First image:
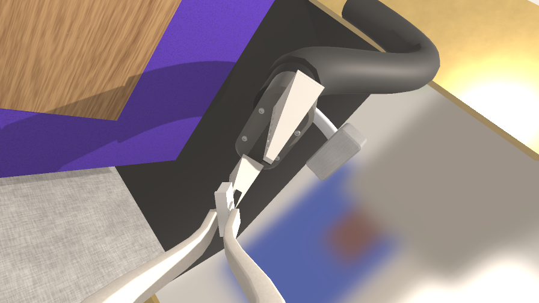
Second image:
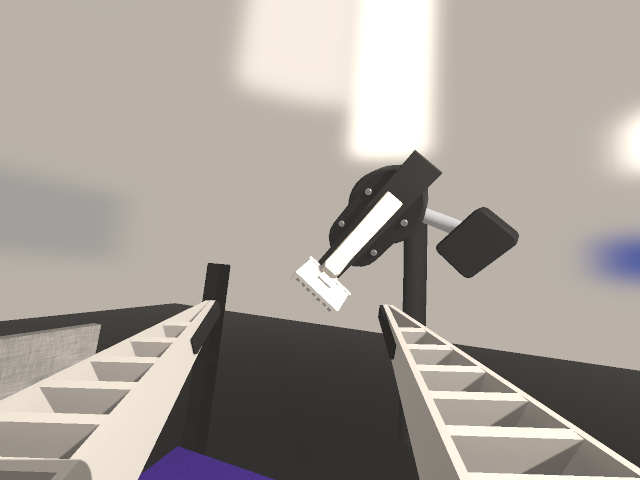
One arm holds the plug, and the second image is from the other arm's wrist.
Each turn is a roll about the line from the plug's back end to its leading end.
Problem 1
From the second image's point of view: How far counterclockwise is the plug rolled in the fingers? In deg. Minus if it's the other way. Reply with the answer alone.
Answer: 0
